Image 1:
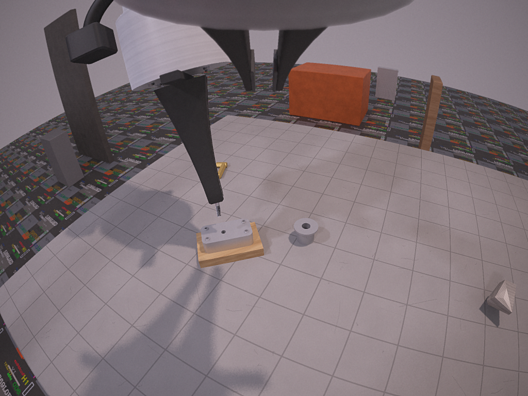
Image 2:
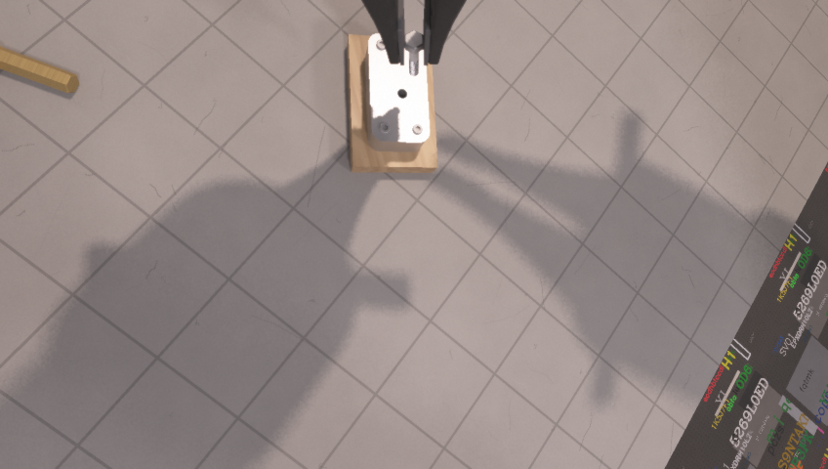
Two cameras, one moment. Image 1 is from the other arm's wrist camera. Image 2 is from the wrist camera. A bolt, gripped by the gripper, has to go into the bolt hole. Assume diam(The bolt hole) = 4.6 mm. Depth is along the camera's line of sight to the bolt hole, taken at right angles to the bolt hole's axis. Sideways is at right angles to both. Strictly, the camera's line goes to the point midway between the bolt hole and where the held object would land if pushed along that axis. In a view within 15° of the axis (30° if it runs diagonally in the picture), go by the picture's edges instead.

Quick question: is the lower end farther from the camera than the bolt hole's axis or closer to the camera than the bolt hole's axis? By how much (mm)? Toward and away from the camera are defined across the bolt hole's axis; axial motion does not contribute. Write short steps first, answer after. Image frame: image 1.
Image 1: lower end at (219, 215), bolt hole at (223, 231)
Image 2: lower end at (414, 71), bolt hole at (402, 93)
Let g be the gap along the axis, d the offset away from image 1's camera, and s the offset to the right in image 1
s ≈ -0.7 mm
In image 1 it looks 14.9 mm out along the axis: 0.74 g + 0.68 d = 14.9
In image 2 it looks 0.7 mm across the axis (right is positive): -0.9 d - 0.44 s = 0.7
Solving: g = 20.5 mm, d = -0.4 mm
=> 0.4 mm closer
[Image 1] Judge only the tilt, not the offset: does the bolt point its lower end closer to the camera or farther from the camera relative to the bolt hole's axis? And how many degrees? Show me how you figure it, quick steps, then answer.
Lower end at (219, 215)
10 mm back along its center line: (217, 205)
If it were straight, that would be at (217, 207)
The difference has a component of 1.5 px farther from the camera
At about 0.69 px/mm, that's 1.5 / 0.69 = 2.2 mm
Its top leans asin(2.2 / 10) = 13° that way, so its lower end points closer to the camera
=> 13° closer
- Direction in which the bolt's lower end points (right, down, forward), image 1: [0.08, 0.91, 0.41]
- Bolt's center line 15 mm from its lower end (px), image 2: (414, 49)
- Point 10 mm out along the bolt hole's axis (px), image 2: (407, 82)
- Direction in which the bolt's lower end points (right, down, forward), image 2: [0.00, 0.13, 0.99]
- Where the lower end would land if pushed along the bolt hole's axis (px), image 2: (403, 95)
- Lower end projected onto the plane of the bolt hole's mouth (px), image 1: (222, 232)
